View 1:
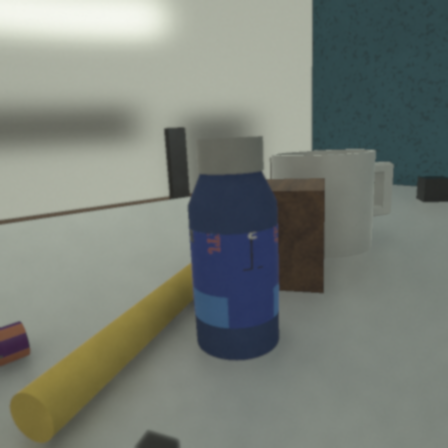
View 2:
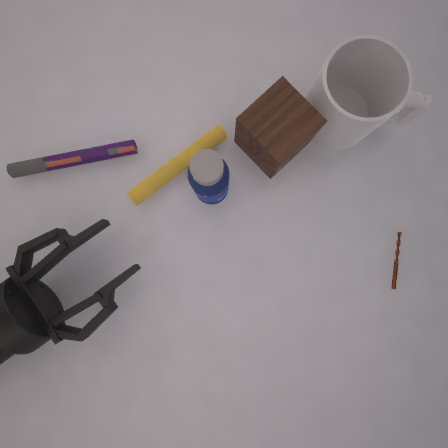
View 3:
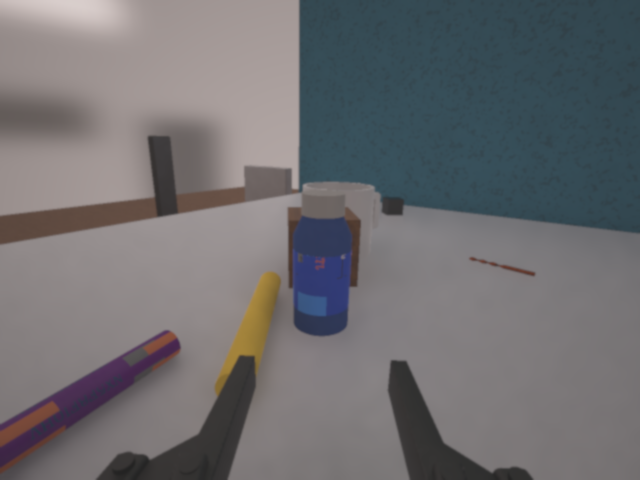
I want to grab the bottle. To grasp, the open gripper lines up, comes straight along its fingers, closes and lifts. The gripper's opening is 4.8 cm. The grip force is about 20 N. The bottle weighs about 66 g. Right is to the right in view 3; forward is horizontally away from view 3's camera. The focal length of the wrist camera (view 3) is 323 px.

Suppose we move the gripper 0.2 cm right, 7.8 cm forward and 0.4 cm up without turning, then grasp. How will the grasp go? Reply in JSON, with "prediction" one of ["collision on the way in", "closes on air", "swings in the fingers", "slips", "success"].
{"prediction": "closes on air"}

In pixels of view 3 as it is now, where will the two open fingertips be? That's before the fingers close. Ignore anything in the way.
(283, 277) and (364, 279)

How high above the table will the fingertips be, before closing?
4.5 cm
